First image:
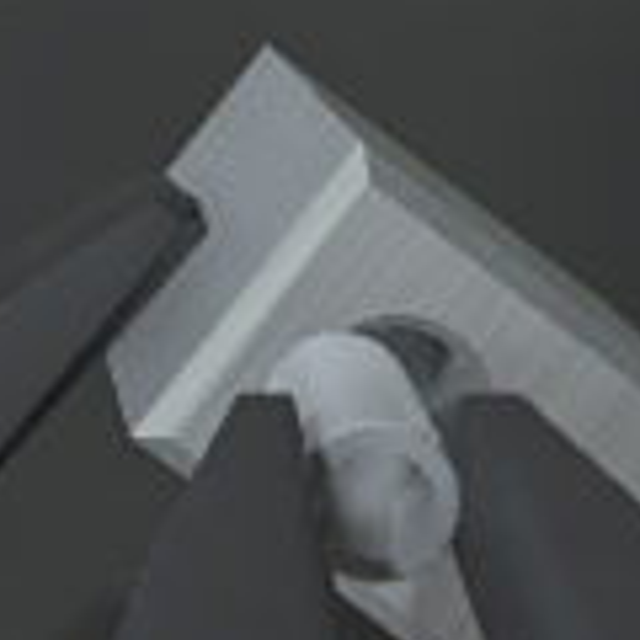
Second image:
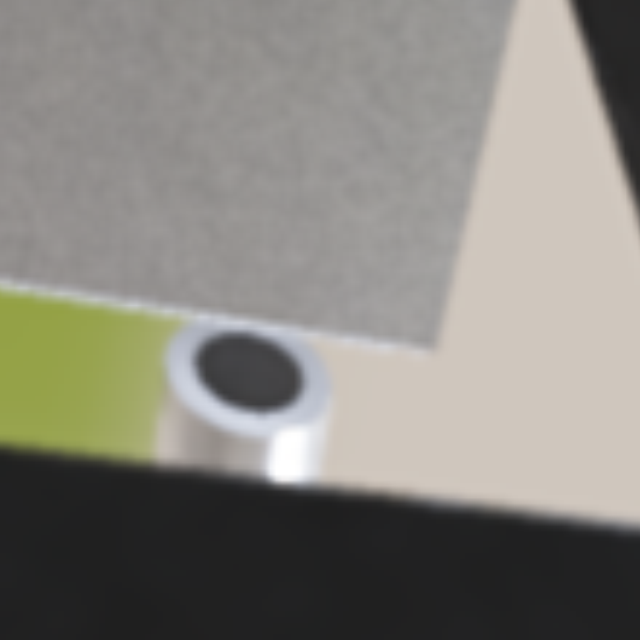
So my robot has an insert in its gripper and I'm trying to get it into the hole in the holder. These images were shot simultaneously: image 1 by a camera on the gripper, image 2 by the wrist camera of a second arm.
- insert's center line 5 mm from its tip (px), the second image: [236, 456]
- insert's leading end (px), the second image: [248, 372]
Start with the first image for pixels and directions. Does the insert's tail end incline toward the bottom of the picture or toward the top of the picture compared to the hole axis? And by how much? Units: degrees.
0°
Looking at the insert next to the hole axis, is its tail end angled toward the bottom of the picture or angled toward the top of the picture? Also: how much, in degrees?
0°
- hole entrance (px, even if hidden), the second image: [170, 173]
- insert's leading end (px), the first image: [338, 405]
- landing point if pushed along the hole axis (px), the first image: [314, 365]
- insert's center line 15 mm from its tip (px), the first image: [366, 473]
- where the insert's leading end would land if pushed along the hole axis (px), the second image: [282, 204]
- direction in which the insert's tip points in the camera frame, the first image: [0.05, -0.09, 1.00]
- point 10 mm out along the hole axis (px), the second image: [139, 342]
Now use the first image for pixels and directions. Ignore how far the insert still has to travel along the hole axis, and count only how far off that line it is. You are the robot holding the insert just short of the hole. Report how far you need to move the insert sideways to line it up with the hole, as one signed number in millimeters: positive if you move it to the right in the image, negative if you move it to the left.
+5.0 mm
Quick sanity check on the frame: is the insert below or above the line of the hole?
Above
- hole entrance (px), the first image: [398, 407]
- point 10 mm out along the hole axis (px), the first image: [427, 450]
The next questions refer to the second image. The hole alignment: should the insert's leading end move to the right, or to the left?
left
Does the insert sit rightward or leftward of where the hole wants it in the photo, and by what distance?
Rightward, 5.6 mm
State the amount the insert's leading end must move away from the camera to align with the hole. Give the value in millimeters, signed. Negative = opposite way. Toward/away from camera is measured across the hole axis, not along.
0.1
